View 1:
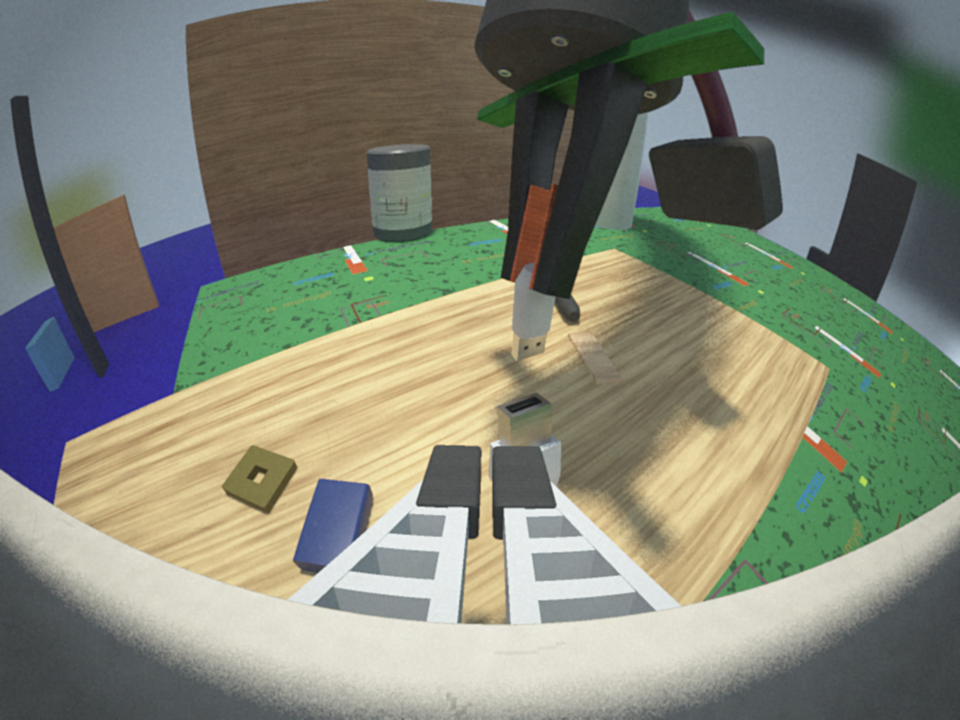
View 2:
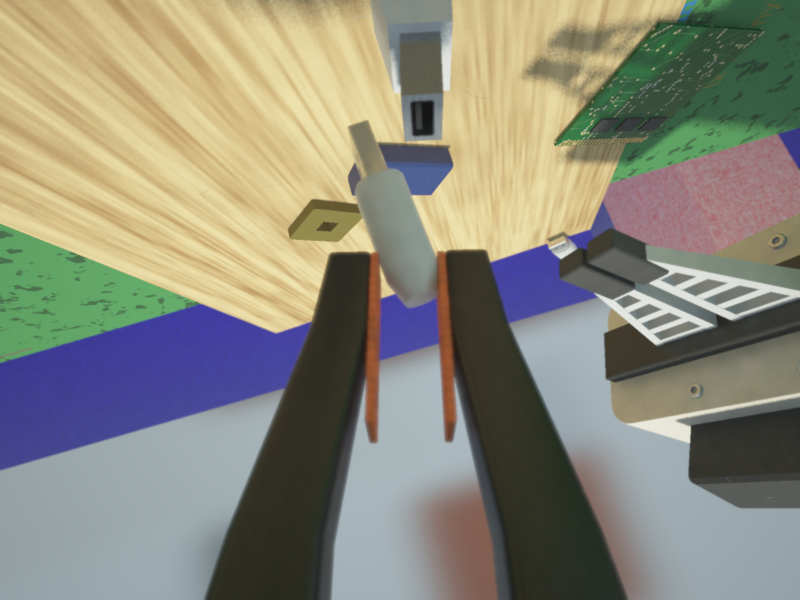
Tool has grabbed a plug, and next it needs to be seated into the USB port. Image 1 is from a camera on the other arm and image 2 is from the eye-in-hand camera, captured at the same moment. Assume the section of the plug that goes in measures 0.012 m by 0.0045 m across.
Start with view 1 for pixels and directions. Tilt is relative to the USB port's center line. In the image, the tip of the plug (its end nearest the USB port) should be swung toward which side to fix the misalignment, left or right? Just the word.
right

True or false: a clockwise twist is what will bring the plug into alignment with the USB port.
False

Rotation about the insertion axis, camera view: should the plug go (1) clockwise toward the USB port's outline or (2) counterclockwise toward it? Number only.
2

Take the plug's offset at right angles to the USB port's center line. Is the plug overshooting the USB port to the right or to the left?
right

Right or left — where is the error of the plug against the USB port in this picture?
Right

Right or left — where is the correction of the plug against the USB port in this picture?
Left

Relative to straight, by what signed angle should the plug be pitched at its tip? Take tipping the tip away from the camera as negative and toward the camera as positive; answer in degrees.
+17.9°

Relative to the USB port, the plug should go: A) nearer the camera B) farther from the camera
A

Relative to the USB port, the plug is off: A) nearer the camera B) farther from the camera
B

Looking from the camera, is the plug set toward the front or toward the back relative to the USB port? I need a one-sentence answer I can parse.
It is set toward the back.
